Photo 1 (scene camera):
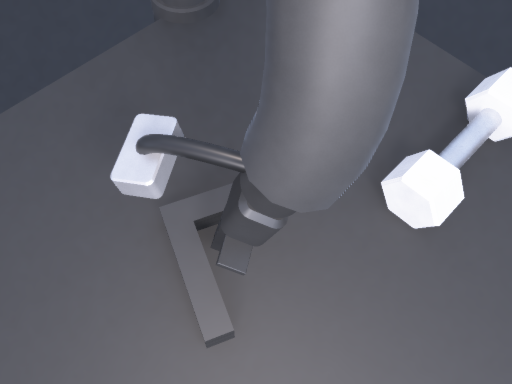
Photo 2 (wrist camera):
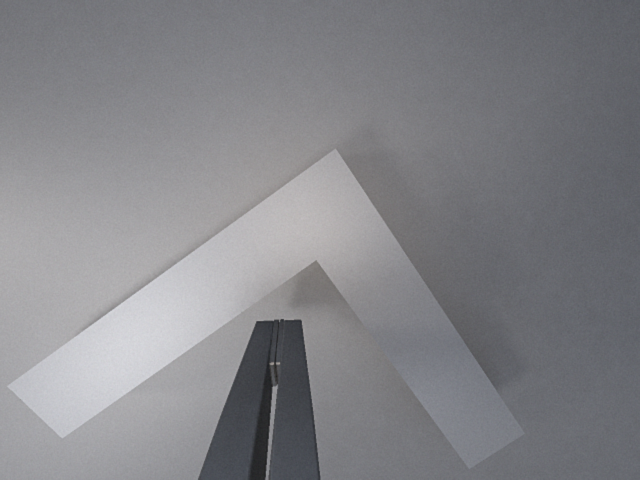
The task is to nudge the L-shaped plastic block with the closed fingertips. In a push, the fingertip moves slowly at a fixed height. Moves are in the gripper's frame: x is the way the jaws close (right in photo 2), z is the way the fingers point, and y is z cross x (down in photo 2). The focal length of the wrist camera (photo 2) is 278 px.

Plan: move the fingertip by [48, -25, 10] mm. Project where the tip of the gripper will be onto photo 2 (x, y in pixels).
[410, 256]

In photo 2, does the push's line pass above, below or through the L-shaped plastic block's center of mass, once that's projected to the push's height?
Through it

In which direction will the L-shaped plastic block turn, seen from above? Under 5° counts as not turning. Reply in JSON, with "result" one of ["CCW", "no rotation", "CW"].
{"result": "no rotation"}
